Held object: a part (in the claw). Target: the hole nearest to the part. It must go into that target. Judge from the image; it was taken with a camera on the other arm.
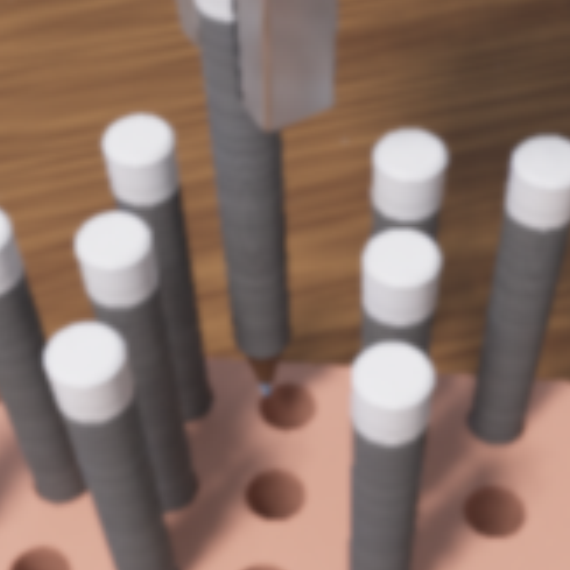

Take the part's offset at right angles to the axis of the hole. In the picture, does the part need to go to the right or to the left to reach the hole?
It needs to go to the right.

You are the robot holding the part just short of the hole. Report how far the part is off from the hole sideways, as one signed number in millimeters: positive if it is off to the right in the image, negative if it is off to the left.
-5 mm
